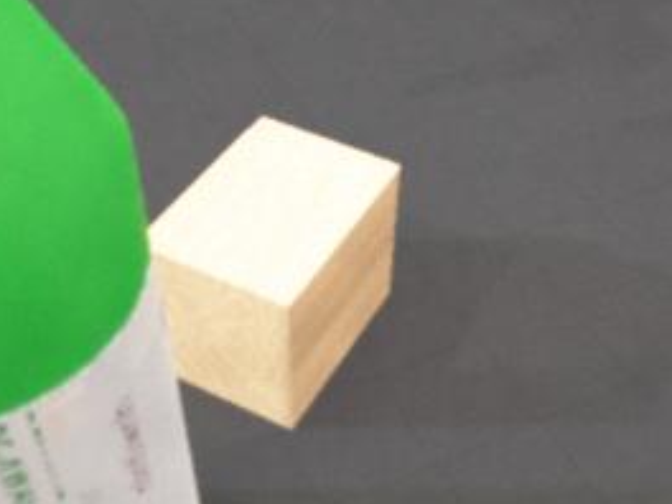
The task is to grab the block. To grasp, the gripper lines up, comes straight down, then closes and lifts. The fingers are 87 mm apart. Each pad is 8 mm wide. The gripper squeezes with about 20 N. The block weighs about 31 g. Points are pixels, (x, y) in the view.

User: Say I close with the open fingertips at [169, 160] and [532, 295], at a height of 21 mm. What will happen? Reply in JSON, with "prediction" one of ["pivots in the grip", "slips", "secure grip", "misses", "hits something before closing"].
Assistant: {"prediction": "secure grip"}
